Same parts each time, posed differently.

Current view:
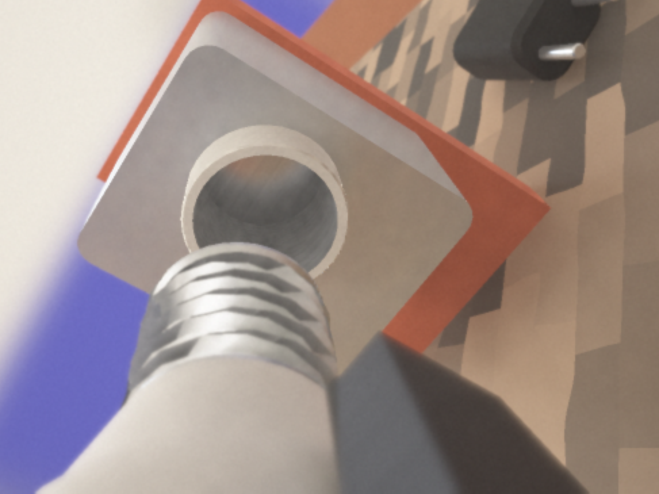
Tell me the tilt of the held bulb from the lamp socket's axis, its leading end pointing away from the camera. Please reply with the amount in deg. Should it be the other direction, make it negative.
1
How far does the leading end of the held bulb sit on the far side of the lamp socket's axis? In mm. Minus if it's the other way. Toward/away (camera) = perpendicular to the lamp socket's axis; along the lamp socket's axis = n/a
-0.4
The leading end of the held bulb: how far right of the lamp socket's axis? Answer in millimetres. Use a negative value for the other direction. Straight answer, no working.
-4.6
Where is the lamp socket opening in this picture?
(265, 223)
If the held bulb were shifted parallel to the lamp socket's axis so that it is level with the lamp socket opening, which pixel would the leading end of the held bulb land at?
(240, 221)

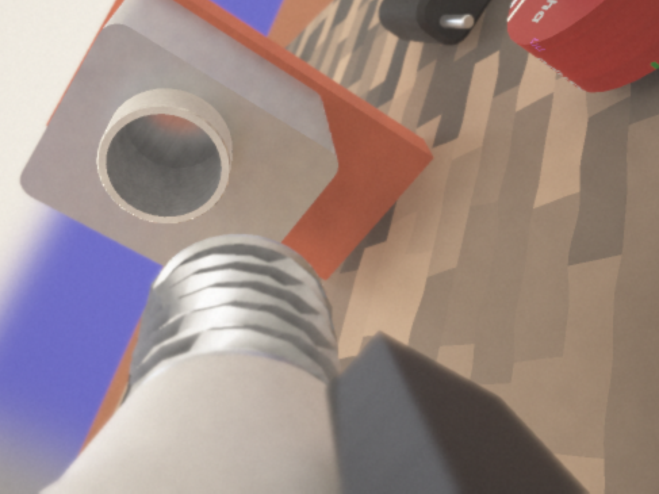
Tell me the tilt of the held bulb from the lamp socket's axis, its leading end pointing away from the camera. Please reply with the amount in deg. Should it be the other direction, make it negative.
5
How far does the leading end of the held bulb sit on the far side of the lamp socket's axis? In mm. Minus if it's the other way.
-12.7
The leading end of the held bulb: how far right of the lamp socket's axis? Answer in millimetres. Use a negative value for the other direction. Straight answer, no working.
16.8
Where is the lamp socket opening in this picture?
(163, 167)
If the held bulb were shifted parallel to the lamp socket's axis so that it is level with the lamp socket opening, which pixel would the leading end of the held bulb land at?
(244, 129)

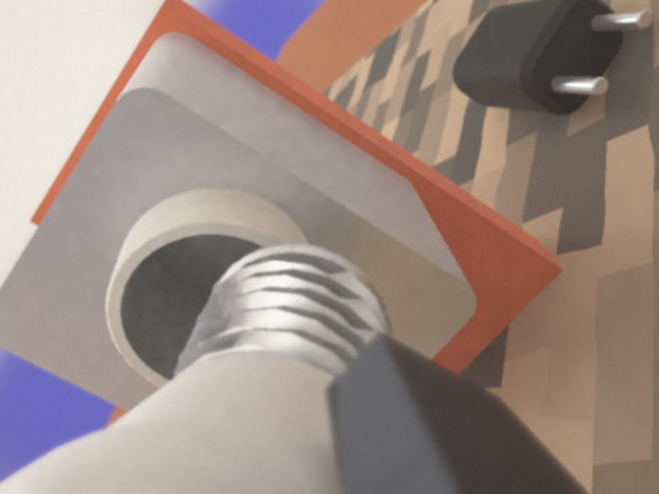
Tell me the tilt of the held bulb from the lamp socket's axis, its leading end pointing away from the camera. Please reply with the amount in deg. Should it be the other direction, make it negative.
3
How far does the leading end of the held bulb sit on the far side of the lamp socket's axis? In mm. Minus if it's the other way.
-1.1
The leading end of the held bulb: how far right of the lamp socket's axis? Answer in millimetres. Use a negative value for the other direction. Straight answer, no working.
12.2
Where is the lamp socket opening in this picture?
(213, 316)
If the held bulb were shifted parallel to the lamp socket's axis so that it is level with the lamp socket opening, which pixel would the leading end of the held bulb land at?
(297, 308)

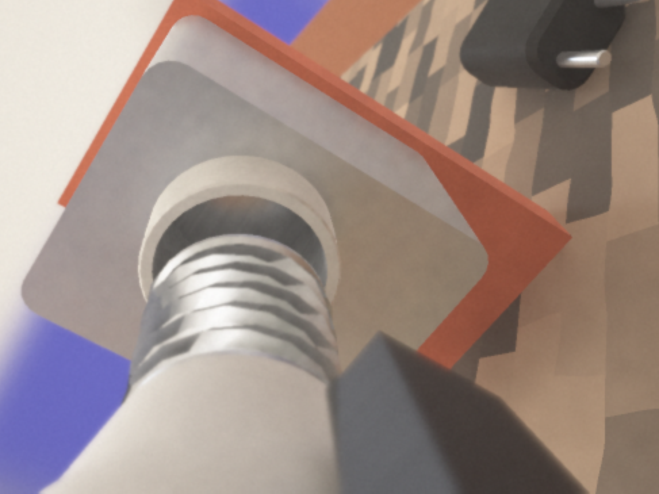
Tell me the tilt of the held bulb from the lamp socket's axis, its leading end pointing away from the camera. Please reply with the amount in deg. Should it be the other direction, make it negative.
0
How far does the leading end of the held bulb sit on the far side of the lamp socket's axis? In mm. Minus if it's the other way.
0.0
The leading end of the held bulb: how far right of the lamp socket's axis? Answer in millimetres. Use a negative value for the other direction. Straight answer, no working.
0.0
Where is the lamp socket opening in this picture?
(239, 274)
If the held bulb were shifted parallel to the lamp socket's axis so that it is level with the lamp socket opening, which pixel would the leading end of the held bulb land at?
(239, 274)

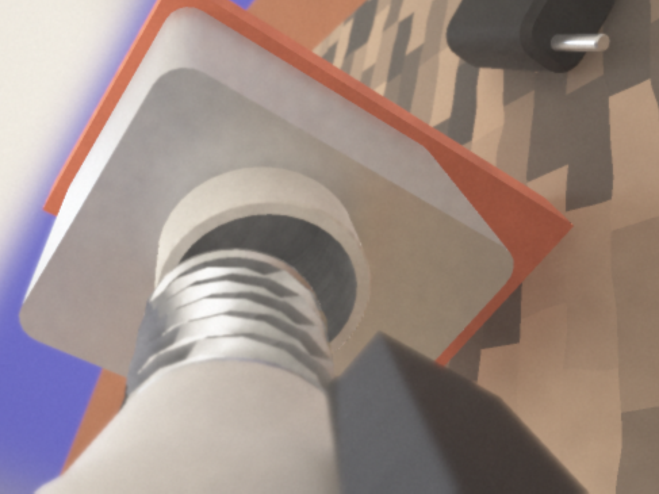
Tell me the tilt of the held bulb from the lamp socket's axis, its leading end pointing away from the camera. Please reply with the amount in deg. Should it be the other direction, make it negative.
6
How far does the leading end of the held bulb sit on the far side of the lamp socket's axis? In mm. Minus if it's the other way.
2.5
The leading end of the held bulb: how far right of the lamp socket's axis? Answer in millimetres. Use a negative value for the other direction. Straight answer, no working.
-4.6
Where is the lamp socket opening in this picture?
(264, 296)
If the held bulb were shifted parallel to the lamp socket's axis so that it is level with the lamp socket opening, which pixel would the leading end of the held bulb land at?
(233, 314)
